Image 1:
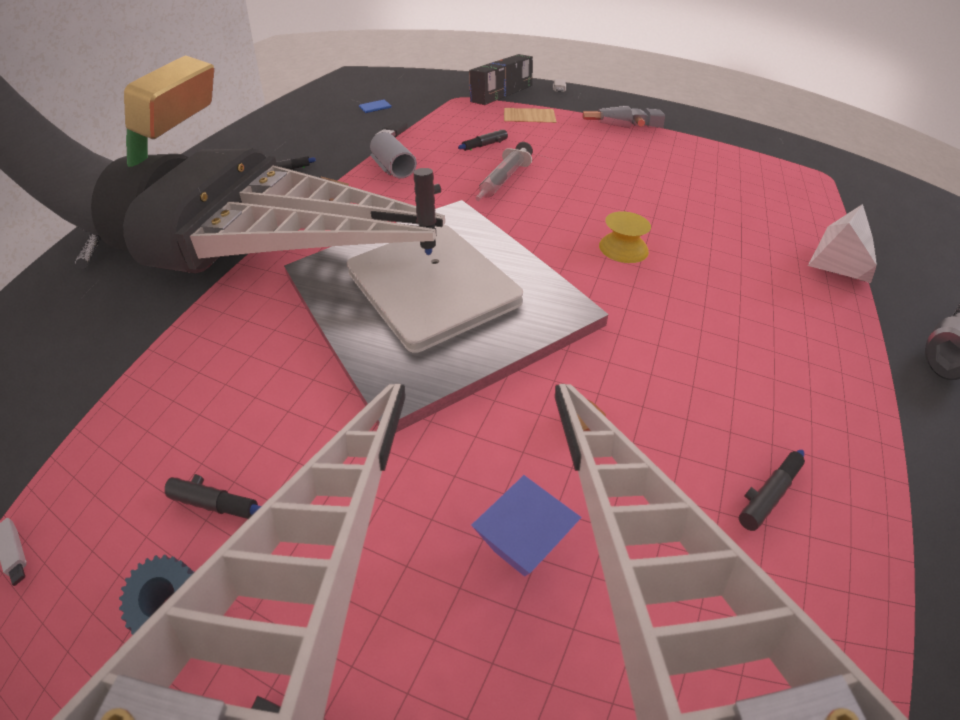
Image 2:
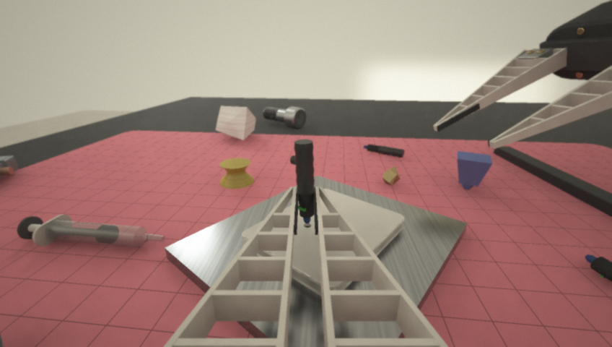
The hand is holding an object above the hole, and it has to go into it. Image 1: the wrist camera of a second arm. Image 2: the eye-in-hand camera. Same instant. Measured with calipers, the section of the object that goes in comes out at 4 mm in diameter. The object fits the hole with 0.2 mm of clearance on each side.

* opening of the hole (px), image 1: [435, 261]
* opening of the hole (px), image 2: [307, 225]
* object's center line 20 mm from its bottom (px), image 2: [305, 188]
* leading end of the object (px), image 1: [428, 254]
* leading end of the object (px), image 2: [307, 222]
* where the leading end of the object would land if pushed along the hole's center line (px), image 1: [429, 260]
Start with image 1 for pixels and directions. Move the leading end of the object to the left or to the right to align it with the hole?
right
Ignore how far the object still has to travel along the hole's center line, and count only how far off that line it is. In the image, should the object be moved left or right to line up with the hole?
Right
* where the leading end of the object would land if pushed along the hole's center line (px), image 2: [307, 228]
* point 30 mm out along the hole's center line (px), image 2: [307, 174]
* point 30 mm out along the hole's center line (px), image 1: [430, 208]
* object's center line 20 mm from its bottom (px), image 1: [426, 218]
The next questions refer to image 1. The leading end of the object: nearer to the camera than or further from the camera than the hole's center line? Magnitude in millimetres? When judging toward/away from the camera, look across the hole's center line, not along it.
1.5 mm further
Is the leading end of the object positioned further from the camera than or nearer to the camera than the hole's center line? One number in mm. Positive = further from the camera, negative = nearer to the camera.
1.5
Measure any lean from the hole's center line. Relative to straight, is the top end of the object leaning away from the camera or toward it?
It leans 2 degrees away from the camera.
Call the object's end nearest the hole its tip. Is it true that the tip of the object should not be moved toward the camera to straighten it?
Yes
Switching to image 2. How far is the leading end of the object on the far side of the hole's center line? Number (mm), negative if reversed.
-3.1
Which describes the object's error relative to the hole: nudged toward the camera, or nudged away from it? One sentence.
It's nudged toward the camera.
